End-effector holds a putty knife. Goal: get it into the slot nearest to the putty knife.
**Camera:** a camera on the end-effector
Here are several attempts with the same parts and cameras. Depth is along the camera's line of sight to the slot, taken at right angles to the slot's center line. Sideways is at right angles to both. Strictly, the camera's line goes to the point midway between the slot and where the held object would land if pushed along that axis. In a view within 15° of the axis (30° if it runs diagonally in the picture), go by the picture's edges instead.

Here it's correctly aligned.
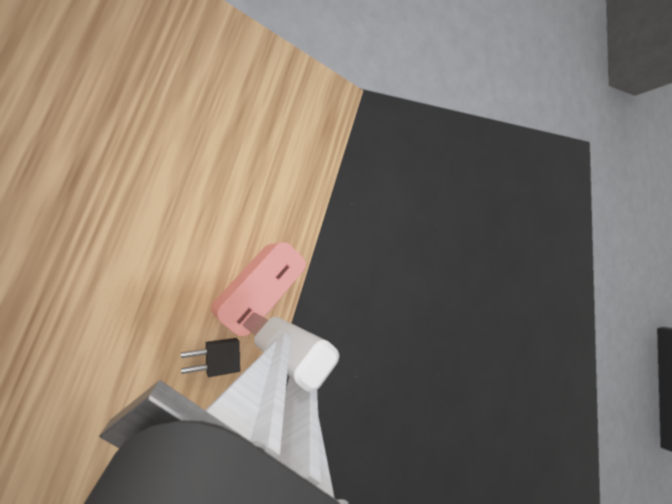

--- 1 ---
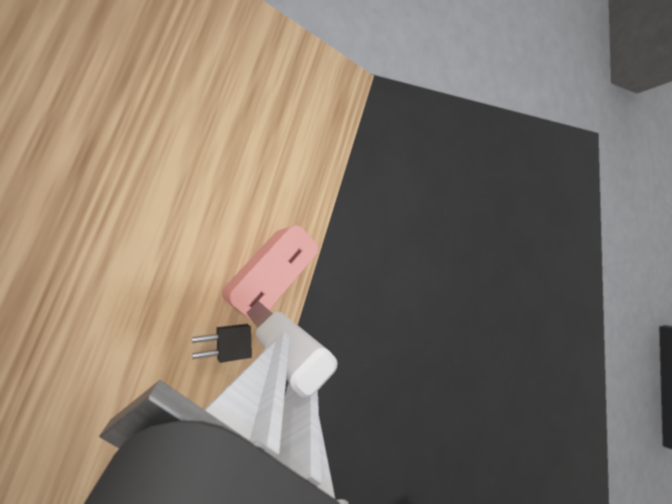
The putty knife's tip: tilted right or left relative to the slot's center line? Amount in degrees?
Right, 2.0 degrees

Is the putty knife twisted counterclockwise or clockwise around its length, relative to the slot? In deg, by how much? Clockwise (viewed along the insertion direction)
Clockwise, 5.0 degrees

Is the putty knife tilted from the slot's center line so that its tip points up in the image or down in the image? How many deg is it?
Up, 5.0 degrees

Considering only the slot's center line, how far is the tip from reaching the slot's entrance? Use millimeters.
Hard to tell when looking along the axis: about 0 to 25 mm. A side view would help.

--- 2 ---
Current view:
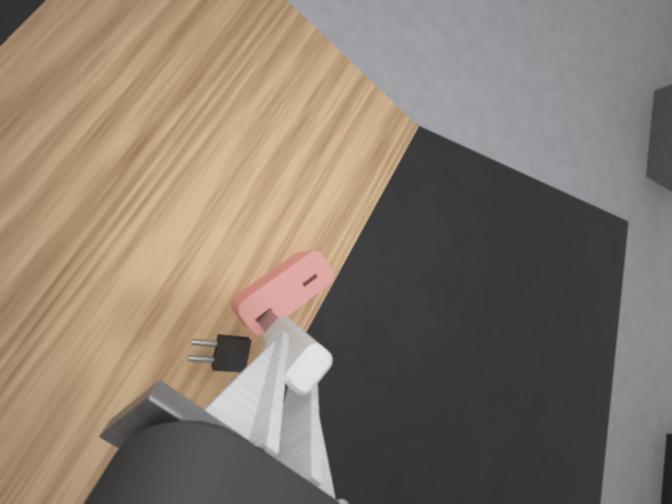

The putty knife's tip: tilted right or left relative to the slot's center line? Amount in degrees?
Right, 5.1 degrees

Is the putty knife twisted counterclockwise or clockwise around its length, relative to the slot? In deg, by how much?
Counterclockwise, 12.9 degrees

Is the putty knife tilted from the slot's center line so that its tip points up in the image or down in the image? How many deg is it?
Up, 0.7 degrees

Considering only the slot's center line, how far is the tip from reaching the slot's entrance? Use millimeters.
Hard to tell from this far: about 0 to 24 mm. A closer look would help.

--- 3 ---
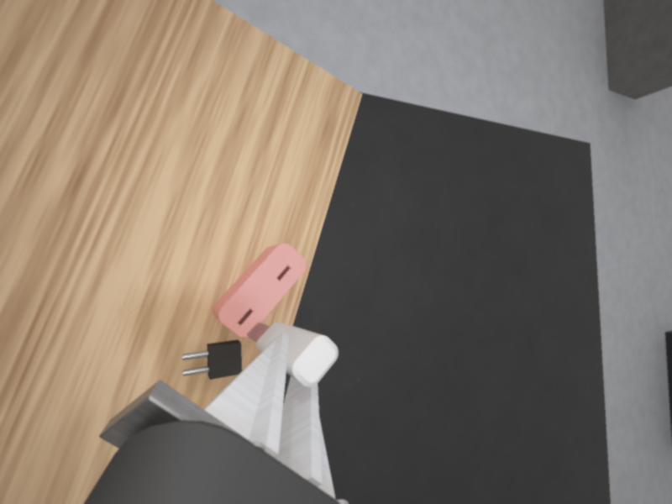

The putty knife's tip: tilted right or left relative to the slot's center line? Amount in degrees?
Right, 1.2 degrees

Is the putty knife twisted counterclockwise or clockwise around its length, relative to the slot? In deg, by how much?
Clockwise, 4.3 degrees

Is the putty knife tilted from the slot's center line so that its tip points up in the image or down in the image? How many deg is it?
Down, 2.9 degrees

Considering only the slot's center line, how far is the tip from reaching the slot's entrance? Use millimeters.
Hard to tell when looking along the axis: about 6 to 34 mm. A side view would help.

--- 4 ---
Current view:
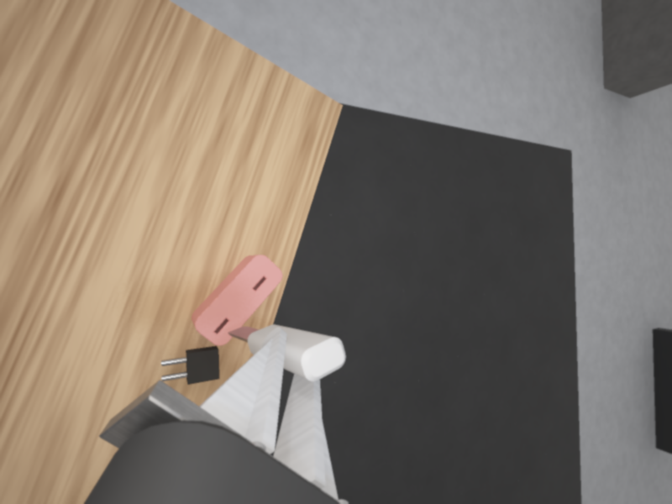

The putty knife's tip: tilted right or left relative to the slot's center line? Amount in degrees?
Left, 5.5 degrees

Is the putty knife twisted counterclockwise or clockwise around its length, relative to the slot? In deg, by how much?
Clockwise, 31.6 degrees

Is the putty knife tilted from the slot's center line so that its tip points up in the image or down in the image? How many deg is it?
Down, 4.3 degrees

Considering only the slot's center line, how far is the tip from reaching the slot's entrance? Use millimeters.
Hard to tell when looking along the axis: about 27 to 57 mm. A side view would help.

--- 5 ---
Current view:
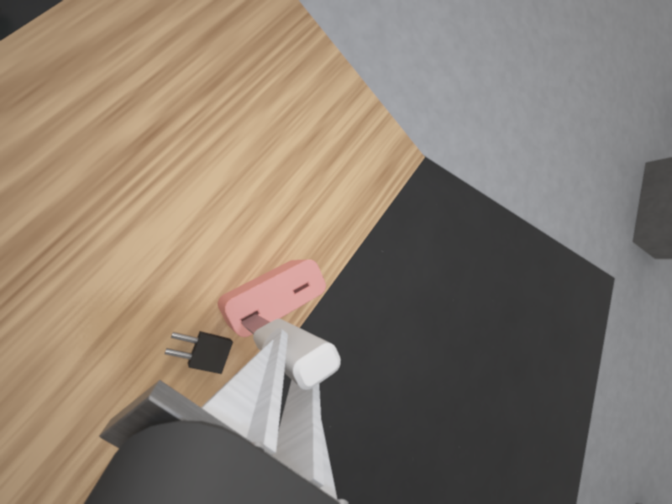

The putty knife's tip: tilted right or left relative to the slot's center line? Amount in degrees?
0.0 degrees

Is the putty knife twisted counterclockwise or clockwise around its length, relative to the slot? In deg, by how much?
Clockwise, 0.6 degrees

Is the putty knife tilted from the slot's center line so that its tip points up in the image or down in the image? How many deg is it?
Up, 0.2 degrees

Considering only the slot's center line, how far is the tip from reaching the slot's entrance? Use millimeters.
Hard to tell from this far: about 0 to 24 mm. A closer look would help.

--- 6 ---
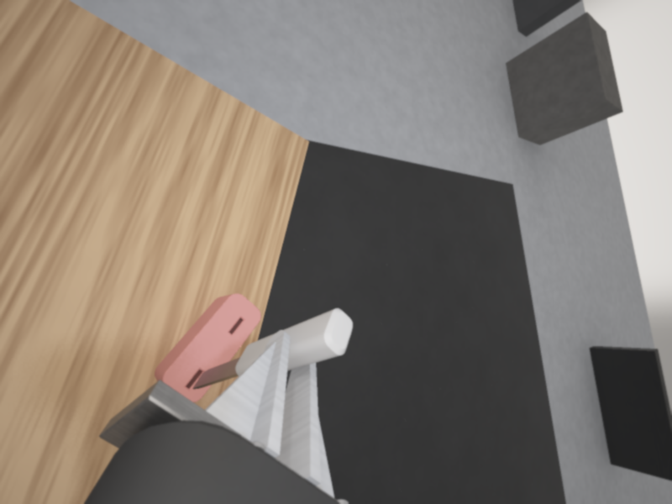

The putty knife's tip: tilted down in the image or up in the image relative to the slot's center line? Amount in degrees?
Down, 19.4 degrees

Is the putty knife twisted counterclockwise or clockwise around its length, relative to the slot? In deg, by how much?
0.0 degrees

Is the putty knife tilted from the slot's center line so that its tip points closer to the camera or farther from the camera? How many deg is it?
Closer, 2.8 degrees

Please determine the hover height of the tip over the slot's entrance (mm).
17 mm

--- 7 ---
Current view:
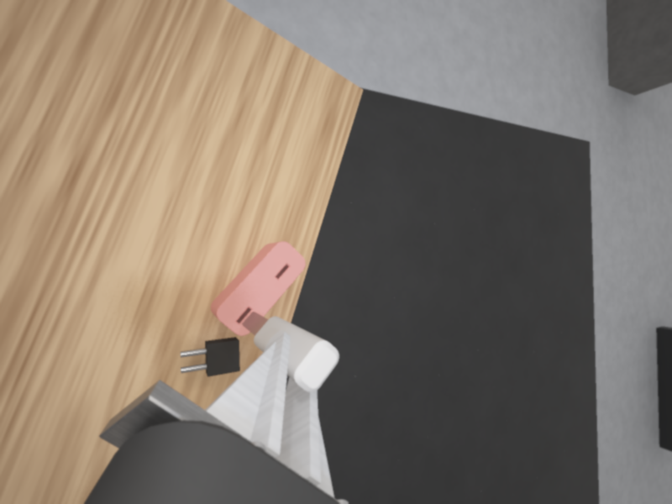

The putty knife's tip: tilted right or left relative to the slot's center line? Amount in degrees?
Left, 0.1 degrees

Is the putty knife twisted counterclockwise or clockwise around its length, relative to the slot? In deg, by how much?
0.0 degrees

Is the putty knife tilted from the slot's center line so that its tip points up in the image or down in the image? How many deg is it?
Up, 0.2 degrees

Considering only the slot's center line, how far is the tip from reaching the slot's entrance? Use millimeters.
Hard to tell when looking along the axis: about 7 to 34 mm. A side view would help.
